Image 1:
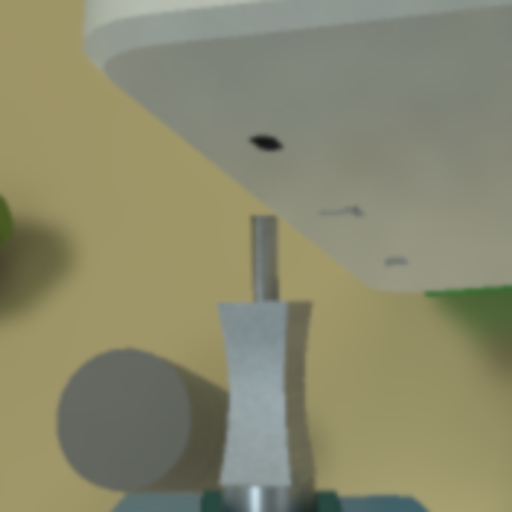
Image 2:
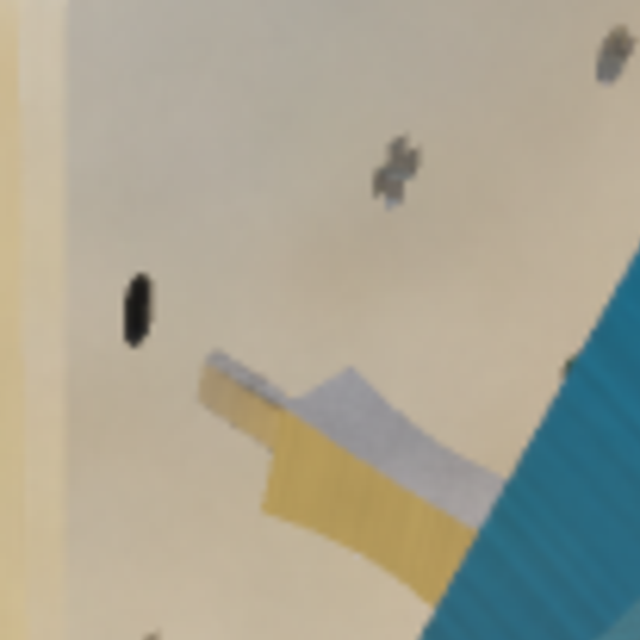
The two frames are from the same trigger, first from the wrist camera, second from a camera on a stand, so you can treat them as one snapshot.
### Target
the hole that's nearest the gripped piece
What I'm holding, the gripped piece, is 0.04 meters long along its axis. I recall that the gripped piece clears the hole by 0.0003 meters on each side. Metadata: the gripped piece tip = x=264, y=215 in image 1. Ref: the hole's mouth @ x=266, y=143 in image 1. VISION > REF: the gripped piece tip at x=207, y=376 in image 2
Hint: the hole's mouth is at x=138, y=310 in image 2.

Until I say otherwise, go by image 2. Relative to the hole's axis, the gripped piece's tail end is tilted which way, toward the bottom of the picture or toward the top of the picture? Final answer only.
down
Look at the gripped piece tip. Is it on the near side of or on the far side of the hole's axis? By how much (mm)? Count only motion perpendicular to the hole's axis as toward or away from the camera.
far side, 0.5 mm
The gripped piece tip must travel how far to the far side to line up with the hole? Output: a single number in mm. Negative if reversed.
-0.5
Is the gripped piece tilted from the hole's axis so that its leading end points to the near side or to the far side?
near side
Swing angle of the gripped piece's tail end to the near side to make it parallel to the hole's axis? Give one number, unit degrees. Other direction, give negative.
5
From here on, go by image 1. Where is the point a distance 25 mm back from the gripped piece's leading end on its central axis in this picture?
x=269, y=476
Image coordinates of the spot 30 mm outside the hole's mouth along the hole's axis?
x=262, y=460
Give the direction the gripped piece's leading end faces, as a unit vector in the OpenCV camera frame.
[-0.02, -0.96, 0.27]
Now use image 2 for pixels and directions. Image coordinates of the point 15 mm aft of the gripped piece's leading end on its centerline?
x=390, y=492
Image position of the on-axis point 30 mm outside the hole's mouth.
x=525, y=461
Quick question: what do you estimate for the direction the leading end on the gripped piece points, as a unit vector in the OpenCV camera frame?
[-0.75, -0.51, 0.42]
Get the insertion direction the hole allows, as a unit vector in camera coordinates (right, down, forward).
[-0.78, -0.36, 0.51]
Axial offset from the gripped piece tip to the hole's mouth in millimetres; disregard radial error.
6.5 mm
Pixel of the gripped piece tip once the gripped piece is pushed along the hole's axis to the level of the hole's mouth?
x=129, y=345
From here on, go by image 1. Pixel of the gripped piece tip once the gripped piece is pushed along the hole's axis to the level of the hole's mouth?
x=264, y=150
